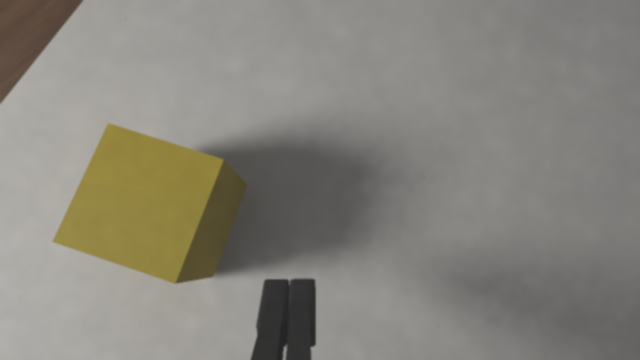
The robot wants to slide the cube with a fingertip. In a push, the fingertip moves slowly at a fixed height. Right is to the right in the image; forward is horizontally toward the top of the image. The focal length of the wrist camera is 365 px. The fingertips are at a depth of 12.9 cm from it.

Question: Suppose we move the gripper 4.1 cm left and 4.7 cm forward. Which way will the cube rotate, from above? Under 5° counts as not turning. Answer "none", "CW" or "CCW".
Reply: CCW
